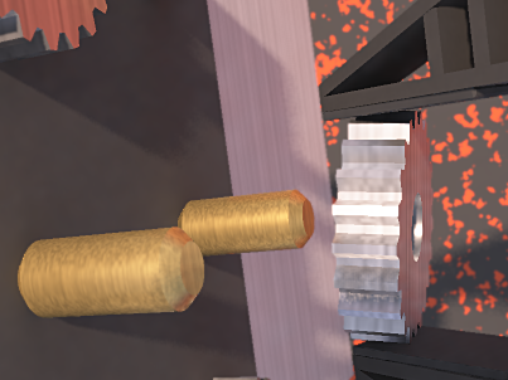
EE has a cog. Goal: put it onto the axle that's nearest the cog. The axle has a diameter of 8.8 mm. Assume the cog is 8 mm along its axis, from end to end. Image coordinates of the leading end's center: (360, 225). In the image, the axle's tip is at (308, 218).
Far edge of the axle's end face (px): (314, 217)
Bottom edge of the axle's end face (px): (310, 236)
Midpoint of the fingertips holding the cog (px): (369, 227)
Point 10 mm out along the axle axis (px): (375, 211)
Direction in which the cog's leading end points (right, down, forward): [-0.92, -0.03, 0.39]
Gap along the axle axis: 8.9 mm
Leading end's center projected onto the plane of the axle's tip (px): (298, 230)

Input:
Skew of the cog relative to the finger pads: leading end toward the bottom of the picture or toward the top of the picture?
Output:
Up

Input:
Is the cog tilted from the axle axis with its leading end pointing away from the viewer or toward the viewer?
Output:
Toward

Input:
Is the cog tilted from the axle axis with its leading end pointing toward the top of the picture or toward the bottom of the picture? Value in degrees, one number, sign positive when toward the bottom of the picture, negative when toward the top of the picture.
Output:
-7

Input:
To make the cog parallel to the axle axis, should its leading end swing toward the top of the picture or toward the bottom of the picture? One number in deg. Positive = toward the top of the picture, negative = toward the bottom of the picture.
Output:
-7

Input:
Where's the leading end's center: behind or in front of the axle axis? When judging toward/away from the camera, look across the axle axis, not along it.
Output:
In front

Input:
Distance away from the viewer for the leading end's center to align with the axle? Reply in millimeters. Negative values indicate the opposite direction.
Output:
5.2
